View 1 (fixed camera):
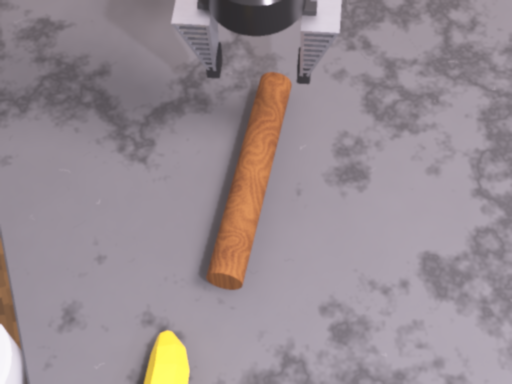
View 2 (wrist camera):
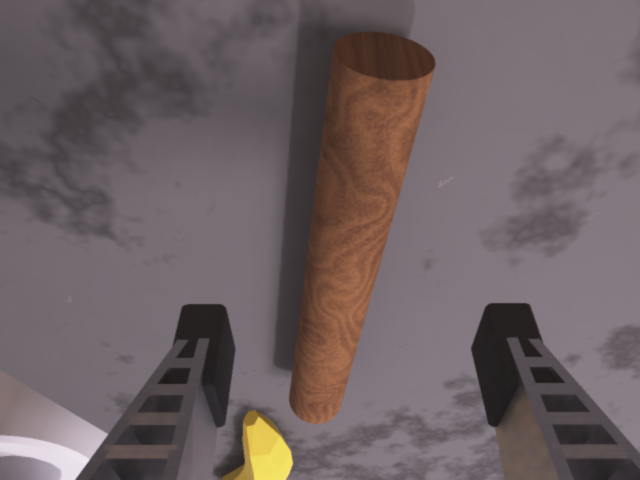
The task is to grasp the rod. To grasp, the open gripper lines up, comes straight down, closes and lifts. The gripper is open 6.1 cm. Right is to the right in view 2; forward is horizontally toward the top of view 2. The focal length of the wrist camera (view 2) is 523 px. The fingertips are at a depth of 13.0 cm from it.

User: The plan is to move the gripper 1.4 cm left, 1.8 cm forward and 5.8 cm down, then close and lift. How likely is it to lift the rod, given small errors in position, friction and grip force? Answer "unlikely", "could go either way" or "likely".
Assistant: unlikely

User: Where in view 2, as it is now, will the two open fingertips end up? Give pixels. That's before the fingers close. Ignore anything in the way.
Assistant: [201, 135] and [403, 133]

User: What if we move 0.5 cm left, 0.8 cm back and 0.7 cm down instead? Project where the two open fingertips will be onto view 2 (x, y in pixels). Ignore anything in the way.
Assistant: [221, 322] and [448, 322]

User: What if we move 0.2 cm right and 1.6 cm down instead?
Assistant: [248, 278] and [473, 277]

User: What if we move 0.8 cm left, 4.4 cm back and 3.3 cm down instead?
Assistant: [235, 324] and [408, 323]

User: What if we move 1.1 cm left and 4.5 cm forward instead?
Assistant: [145, 188] and [470, 186]

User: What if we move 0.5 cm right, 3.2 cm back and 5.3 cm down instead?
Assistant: [274, 258] and [442, 257]

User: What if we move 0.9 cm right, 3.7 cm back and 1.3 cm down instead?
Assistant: [278, 360] and [471, 360]

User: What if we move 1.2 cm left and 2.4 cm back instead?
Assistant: [199, 377] and [416, 377]

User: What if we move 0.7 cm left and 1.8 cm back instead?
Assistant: [213, 365] and [437, 365]
